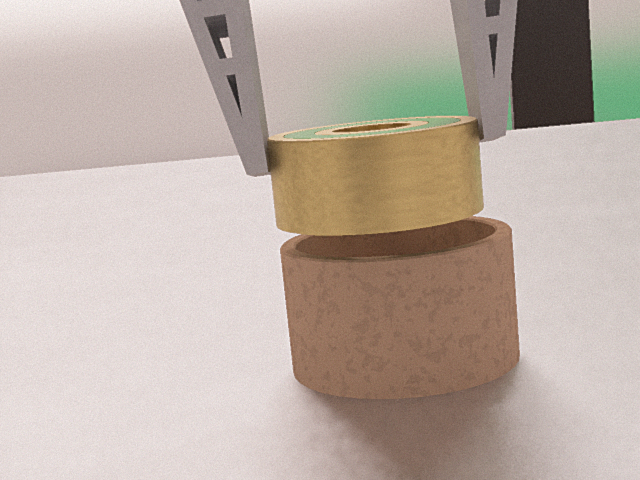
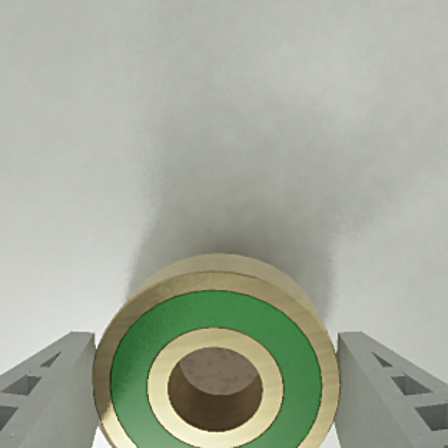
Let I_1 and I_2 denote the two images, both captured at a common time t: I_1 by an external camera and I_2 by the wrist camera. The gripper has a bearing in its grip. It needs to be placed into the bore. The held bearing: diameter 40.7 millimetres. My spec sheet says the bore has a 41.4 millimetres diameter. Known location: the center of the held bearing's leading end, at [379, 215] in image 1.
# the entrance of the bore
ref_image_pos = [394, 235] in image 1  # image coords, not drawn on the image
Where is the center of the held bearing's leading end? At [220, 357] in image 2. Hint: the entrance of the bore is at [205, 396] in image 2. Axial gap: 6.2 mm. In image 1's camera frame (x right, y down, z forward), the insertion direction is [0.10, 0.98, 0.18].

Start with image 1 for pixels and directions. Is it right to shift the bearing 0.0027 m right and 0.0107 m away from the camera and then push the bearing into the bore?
Yes. It's already straight, so go ahead.
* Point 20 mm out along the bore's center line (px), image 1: [386, 139]
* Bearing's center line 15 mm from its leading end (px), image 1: [372, 138]
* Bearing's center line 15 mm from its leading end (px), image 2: [215, 386]
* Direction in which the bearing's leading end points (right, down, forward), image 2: [0.05, 0.14, 0.99]
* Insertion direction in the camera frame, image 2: [0.05, 0.14, 0.99]
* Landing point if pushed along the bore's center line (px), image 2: [221, 348]
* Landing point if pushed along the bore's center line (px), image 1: [382, 246]

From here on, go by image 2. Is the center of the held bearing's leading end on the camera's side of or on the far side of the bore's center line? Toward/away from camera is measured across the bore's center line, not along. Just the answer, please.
Camera's side

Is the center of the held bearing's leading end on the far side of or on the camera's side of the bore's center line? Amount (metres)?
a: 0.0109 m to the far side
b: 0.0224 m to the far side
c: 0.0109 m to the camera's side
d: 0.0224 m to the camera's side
c
